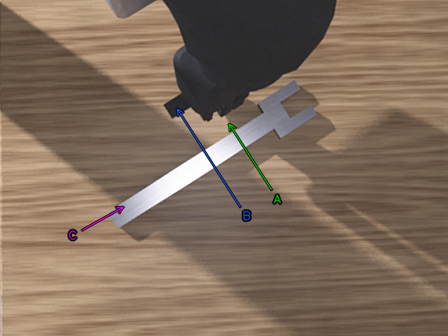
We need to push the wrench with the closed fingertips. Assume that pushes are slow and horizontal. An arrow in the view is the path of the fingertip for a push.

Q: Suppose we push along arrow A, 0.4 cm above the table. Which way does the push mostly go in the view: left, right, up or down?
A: up

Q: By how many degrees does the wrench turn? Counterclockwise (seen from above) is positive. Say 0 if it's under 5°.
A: 17
